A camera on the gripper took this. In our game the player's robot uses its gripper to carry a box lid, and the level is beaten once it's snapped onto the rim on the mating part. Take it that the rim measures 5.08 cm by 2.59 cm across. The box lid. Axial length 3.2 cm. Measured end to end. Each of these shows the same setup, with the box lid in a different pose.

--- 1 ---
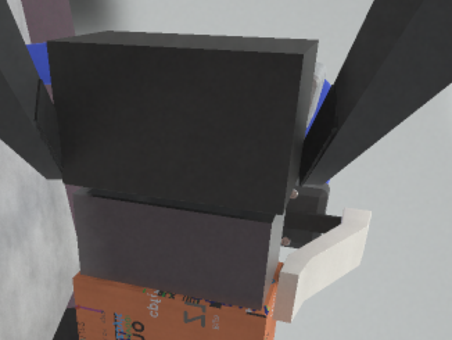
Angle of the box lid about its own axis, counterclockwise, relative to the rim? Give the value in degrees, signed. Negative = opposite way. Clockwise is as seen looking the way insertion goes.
0.0
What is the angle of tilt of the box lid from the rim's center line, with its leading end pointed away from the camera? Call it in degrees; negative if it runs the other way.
0.3
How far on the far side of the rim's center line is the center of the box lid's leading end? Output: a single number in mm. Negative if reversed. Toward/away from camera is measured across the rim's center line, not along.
-0.3
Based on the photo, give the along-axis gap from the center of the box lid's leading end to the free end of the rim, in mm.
3.0 mm

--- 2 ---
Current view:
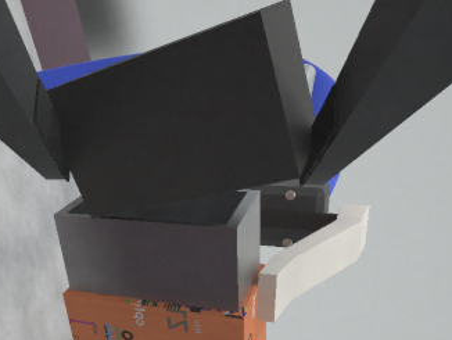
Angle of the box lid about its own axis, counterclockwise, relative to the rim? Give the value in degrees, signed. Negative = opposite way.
-1.3
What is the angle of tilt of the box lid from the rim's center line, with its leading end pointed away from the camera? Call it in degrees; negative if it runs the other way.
-3.4
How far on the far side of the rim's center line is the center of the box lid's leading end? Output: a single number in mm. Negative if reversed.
-5.3
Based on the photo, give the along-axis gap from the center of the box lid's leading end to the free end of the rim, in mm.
7.5 mm

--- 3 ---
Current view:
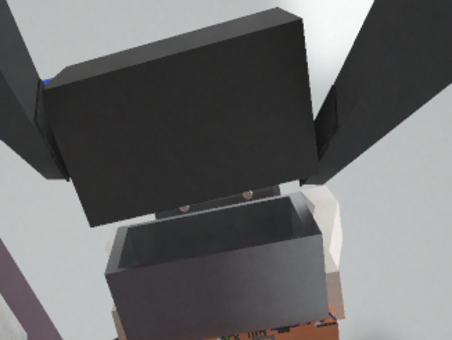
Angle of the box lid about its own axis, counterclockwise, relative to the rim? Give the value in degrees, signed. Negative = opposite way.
0.0
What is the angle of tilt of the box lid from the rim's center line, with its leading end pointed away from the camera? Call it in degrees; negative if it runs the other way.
1.8
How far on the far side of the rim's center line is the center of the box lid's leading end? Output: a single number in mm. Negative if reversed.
9.0
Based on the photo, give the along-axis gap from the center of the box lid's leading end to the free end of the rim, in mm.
10.5 mm

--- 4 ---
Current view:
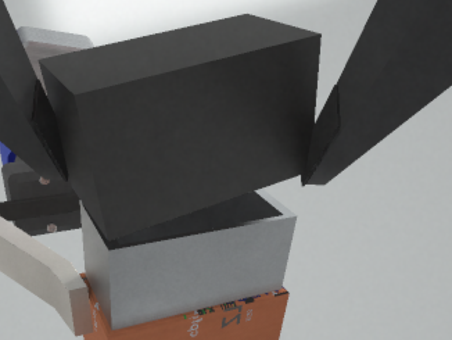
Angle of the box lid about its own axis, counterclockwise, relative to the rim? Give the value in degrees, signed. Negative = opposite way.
2.0
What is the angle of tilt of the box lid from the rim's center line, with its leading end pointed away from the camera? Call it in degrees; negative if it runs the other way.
4.3
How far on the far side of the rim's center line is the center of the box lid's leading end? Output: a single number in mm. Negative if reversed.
2.9
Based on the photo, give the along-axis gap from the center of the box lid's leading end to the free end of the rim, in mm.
6.5 mm

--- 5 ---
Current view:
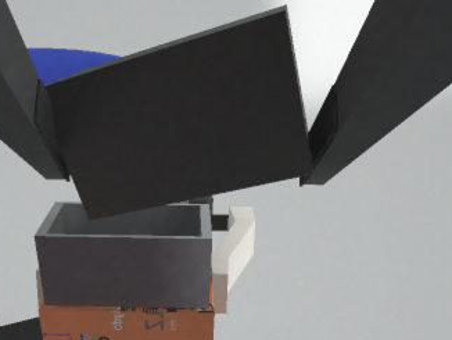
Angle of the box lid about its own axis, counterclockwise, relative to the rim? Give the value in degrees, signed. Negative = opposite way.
-10.5
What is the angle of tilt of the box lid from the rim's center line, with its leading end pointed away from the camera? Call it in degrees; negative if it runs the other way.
-3.7
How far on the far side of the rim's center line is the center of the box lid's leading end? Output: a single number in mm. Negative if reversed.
-18.0
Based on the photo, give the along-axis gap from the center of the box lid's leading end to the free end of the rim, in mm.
19.3 mm

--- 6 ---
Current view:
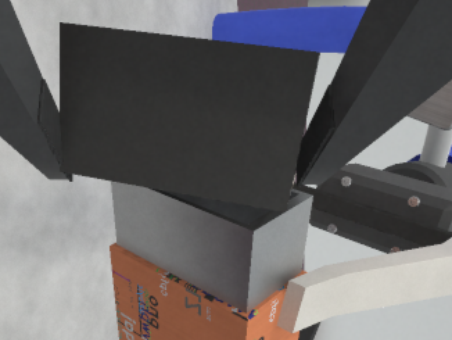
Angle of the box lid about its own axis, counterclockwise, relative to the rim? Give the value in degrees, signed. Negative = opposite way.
27.9
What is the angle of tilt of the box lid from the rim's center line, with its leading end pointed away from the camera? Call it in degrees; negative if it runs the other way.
-8.7
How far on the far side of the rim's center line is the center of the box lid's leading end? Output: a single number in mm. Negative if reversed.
-6.8
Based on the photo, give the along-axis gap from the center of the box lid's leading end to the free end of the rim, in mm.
4.5 mm

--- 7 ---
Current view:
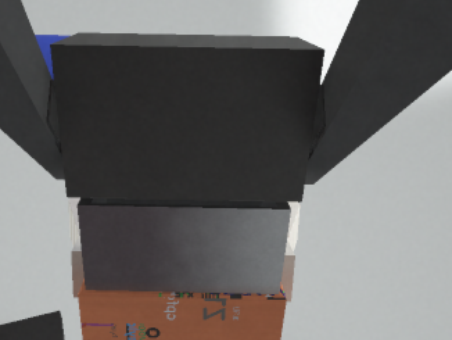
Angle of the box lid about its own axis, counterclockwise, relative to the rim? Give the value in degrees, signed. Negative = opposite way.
0.0
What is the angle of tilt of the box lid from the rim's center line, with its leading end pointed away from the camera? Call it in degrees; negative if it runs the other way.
0.0
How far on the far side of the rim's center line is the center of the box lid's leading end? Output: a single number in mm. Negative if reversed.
0.0
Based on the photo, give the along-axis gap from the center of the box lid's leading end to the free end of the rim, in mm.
2.5 mm

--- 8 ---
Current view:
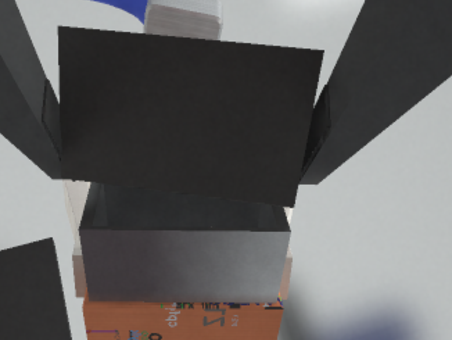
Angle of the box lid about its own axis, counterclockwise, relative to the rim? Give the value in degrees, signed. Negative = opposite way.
-10.4
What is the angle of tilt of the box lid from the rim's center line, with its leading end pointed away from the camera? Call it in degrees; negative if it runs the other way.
-15.1
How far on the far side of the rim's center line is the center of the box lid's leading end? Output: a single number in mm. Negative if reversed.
3.1
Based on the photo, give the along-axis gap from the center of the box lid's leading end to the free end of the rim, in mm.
5.1 mm
